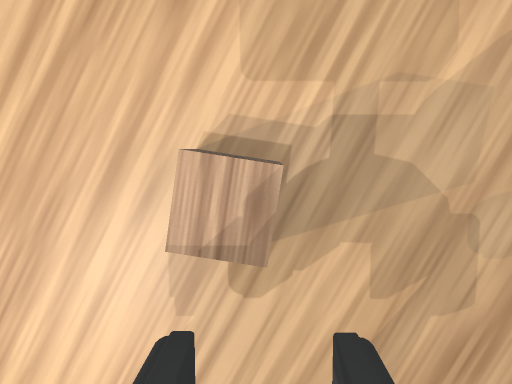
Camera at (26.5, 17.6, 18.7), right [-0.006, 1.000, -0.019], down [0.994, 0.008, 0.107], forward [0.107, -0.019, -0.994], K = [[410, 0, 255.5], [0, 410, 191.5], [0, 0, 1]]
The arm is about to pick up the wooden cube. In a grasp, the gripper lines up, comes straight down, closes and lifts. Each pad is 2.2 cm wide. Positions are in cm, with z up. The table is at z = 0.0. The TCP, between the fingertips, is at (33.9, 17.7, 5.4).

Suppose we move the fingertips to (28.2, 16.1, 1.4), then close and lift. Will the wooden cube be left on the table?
No

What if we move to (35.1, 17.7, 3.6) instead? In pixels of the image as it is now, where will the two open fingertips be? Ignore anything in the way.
(203, 370) and (324, 371)

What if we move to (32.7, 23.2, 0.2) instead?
(332, 283) and (433, 284)

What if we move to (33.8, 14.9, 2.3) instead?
(141, 322) and (253, 323)
